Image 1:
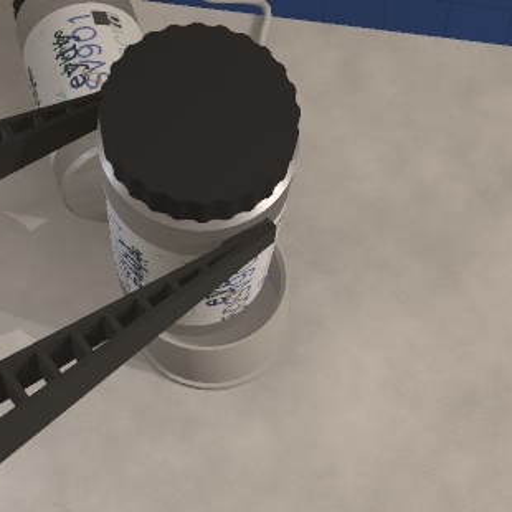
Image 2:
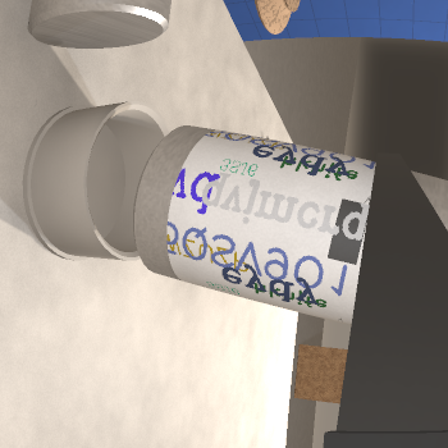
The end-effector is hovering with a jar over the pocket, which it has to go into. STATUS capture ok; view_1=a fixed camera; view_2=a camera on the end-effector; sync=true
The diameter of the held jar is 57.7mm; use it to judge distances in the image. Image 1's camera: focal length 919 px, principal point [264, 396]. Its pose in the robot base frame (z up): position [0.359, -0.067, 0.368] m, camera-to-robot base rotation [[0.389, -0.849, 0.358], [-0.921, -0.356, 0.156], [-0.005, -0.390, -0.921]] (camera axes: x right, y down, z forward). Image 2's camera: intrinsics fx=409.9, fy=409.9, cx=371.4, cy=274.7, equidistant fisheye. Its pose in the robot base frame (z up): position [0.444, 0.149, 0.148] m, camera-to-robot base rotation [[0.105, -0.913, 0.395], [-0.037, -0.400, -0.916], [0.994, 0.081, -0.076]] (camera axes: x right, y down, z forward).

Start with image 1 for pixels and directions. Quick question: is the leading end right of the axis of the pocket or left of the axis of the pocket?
left

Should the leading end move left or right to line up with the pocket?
right

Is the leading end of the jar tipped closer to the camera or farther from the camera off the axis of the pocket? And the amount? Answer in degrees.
9.7° farther

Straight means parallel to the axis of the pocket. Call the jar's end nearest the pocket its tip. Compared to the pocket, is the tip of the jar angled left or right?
Left.

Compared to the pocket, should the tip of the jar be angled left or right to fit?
Right.

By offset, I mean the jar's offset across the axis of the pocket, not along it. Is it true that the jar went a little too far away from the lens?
No

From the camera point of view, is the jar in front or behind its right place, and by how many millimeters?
In front, 7.9 mm
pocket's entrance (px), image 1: [208, 277]
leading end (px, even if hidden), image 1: [192, 267]
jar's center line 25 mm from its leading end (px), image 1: [193, 241]
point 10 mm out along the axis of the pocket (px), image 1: [207, 264]
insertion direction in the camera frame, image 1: [0.01, 0.39, 0.92]
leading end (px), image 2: [172, 199]
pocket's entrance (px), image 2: [138, 180]
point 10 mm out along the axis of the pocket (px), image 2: [156, 180]
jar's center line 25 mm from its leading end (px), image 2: [229, 212]
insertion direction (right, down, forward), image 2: [-0.99, -0.08, 0.08]
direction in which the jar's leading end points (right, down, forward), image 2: [-0.97, -0.24, -0.03]
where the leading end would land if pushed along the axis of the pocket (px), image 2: [128, 198]
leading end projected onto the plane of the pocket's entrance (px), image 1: [196, 295]

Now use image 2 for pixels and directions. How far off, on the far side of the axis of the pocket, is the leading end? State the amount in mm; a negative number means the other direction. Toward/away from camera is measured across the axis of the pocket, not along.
-6.5
